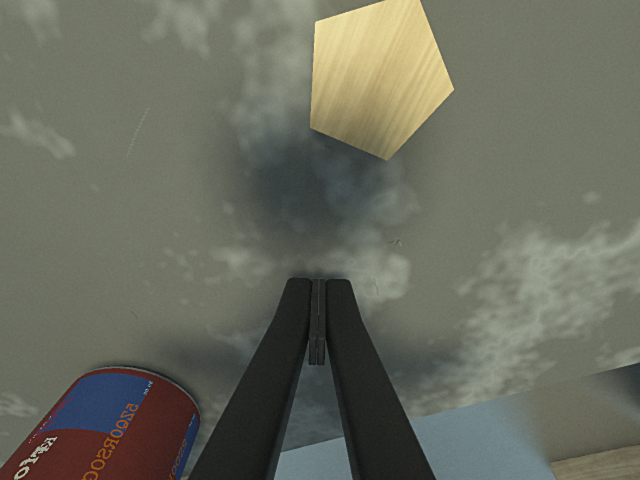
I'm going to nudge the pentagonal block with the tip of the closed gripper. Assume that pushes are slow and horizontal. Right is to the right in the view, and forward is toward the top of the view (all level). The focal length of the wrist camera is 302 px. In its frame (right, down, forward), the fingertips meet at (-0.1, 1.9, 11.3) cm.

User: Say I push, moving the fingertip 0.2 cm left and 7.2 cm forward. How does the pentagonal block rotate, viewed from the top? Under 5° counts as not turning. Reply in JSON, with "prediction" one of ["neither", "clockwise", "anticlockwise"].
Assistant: {"prediction": "clockwise"}
